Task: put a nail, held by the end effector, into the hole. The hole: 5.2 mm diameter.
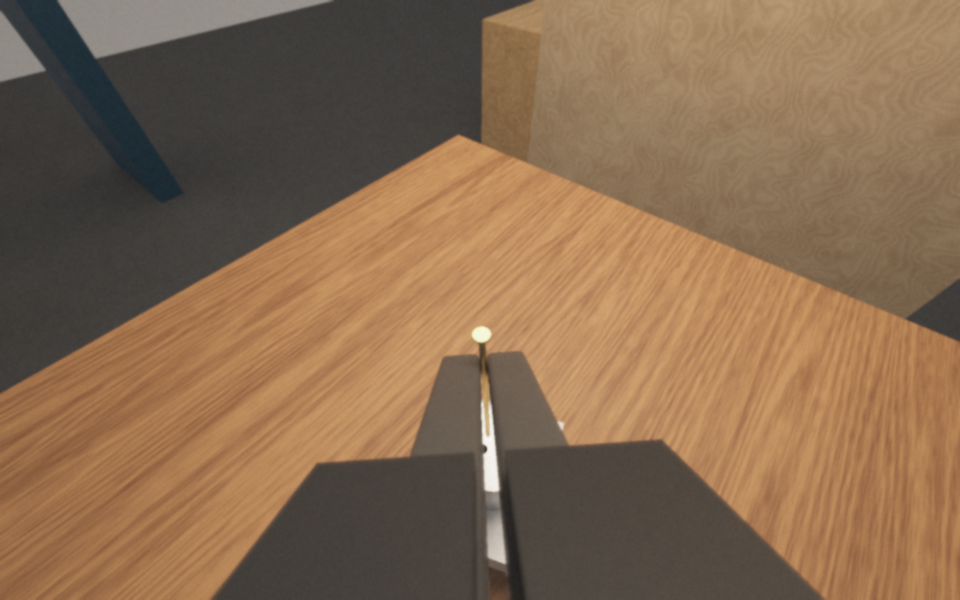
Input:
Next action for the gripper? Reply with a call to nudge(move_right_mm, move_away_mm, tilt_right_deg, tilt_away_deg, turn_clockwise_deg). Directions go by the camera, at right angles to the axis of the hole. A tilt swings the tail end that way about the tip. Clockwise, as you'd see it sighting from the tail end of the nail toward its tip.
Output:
nudge(-2.4, -2.8, 3, -1, 0)
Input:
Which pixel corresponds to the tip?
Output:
(488, 437)
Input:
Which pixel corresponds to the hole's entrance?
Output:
(482, 448)
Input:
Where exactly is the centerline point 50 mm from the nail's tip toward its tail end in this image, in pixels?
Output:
(484, 383)
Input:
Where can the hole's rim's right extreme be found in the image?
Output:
(488, 449)
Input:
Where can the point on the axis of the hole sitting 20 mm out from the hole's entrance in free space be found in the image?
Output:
(483, 431)
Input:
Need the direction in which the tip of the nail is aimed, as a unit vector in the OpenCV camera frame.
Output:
[0.04, 0.66, 0.75]
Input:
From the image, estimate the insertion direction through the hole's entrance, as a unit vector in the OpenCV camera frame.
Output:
[-0.01, 0.65, 0.76]
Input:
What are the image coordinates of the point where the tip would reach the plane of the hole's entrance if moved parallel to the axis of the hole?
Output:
(487, 443)
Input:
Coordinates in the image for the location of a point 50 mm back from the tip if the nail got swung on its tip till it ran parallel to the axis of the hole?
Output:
(491, 384)
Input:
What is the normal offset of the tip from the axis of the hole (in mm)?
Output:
4 mm
